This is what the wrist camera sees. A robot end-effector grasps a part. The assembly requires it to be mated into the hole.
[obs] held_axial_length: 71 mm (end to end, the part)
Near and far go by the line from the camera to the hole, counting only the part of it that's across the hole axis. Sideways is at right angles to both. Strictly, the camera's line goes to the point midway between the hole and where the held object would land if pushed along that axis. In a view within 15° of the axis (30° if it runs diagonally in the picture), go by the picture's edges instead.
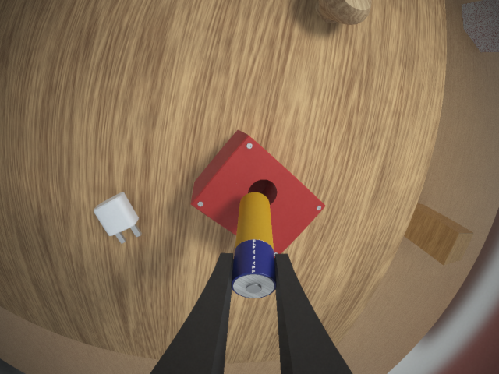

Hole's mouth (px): [262, 193]
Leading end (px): [254, 204]
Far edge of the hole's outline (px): [269, 205]
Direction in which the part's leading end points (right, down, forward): [0.02, -0.47, 0.88]
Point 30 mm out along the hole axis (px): [273, 210]
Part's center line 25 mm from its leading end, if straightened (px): [263, 220]
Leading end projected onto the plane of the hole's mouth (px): [251, 198]

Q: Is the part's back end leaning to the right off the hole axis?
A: No

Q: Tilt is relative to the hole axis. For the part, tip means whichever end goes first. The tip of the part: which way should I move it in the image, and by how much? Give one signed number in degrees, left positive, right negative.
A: 15.1°

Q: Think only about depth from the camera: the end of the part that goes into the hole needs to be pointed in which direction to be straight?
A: Away from the camera
